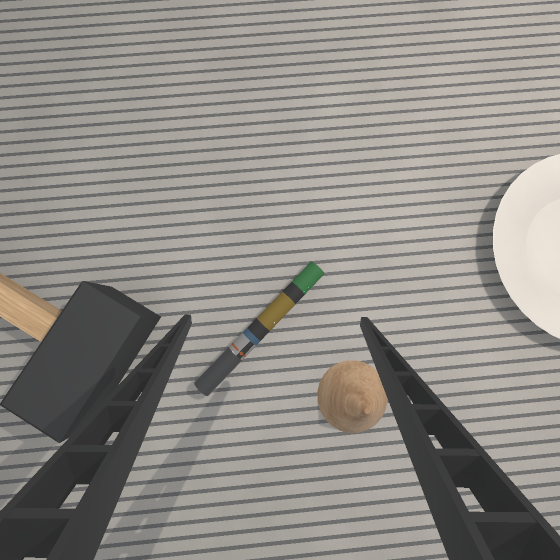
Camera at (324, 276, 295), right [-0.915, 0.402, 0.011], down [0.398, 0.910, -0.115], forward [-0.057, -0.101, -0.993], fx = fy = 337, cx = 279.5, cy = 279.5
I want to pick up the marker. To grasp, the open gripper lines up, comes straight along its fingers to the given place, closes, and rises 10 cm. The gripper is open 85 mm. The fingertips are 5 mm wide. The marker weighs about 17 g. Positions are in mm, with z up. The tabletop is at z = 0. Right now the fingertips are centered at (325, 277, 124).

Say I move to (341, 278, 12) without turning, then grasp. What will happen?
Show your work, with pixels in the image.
Open fingertips: (207, 328) and (310, 329)
Their height above the table: 12 mm
Way in: clear.
The fingers overlap it by 6 mm from their tips.
They meet a corner or a slope.
That's too steep for friction to hold.
Answer: It slips out of the fingers as they lift.
